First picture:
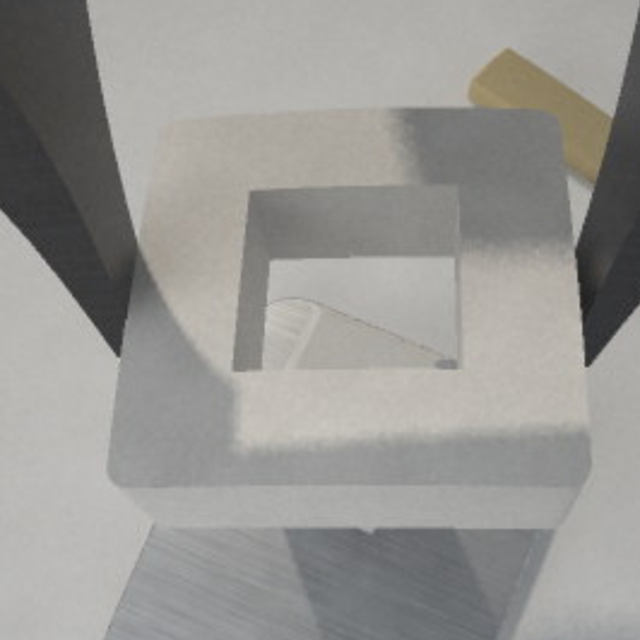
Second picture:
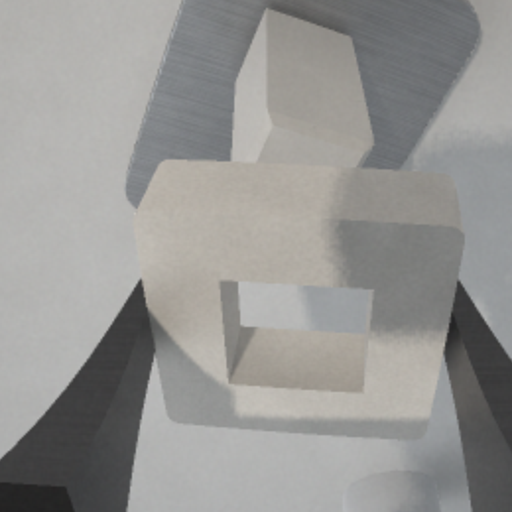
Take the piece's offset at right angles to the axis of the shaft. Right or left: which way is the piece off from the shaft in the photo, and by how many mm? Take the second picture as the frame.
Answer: Left, 1.0 mm
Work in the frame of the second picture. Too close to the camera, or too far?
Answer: Too far.
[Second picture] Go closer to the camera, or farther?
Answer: Closer.
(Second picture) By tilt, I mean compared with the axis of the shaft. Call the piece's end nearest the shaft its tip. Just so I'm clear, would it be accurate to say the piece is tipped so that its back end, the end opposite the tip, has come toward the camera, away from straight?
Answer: Yes
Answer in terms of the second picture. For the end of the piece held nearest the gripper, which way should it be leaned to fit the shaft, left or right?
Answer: right
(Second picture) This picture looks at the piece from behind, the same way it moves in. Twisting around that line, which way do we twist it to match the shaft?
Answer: Clockwise.
